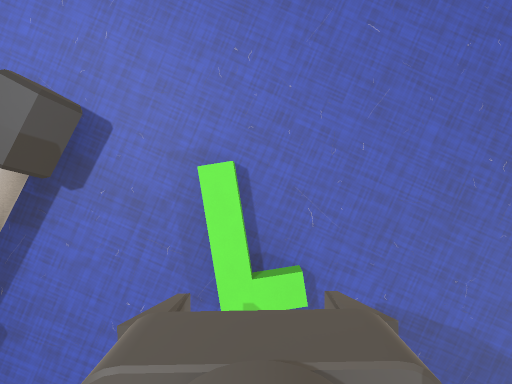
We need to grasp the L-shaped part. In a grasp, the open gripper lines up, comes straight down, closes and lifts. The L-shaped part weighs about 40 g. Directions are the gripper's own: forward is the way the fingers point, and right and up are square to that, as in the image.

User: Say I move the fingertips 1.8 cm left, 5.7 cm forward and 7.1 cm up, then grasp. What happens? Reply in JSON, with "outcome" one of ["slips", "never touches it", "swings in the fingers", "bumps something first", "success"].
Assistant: {"outcome": "success"}

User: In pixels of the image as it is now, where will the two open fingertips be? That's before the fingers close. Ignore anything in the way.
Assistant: [177, 165] and [276, 163]

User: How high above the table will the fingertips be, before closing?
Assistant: 0.7 cm

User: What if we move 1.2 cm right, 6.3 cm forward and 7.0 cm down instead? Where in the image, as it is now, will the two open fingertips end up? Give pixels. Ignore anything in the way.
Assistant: [230, 376] and [324, 375]

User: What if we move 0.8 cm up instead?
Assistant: [190, 293] and [324, 291]
